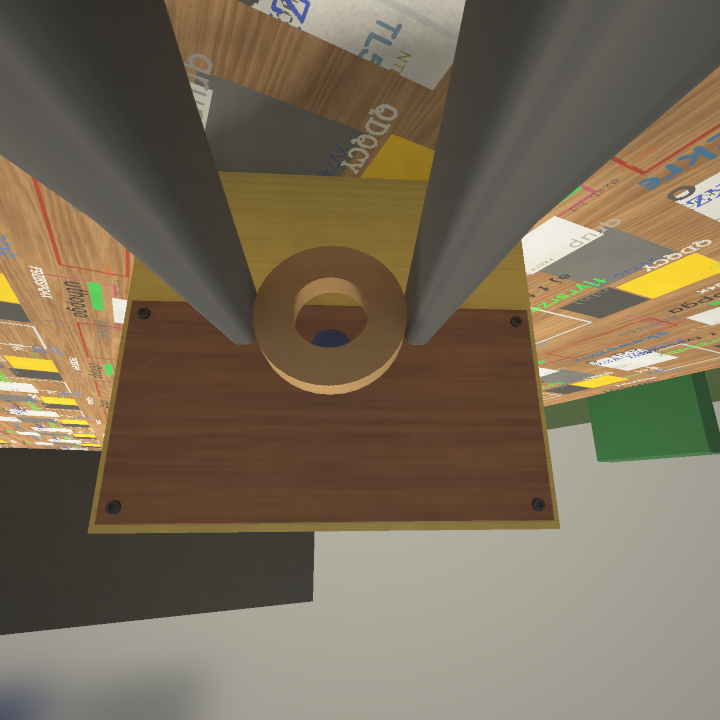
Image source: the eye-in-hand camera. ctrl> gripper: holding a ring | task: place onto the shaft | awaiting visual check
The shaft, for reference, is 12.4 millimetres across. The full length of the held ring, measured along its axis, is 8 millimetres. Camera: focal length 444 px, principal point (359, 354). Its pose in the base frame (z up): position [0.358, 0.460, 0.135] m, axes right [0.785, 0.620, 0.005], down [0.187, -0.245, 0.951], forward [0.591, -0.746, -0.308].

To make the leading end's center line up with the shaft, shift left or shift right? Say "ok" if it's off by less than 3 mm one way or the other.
ok
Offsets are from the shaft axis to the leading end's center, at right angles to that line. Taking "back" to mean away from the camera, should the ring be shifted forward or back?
forward
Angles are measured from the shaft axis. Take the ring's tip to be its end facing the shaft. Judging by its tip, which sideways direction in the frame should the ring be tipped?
Left
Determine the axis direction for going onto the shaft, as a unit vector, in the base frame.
[0.56, -0.83, 0.00]
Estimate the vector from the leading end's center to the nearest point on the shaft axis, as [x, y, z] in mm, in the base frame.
[-0.1, 0.0, 2.8]
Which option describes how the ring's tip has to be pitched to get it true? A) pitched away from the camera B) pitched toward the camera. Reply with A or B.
A
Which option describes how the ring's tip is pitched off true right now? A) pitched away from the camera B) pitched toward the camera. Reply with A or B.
B
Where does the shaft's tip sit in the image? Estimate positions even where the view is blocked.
(330, 346)
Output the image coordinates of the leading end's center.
(331, 324)
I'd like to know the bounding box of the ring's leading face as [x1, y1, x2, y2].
[259, 262, 403, 394]
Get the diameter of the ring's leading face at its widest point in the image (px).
145 px
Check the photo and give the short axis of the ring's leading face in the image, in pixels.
131 px
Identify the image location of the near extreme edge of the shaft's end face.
(330, 359)
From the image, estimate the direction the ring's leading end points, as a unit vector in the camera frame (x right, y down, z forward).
[-0.01, 0.35, 0.94]
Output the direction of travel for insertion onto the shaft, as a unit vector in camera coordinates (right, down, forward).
[-0.07, 0.31, 0.95]
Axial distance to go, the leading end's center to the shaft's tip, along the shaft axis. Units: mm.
10.1 mm
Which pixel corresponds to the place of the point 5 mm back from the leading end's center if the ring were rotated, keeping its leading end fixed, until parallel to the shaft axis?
(331, 317)
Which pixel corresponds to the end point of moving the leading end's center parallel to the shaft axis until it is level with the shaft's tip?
(331, 337)
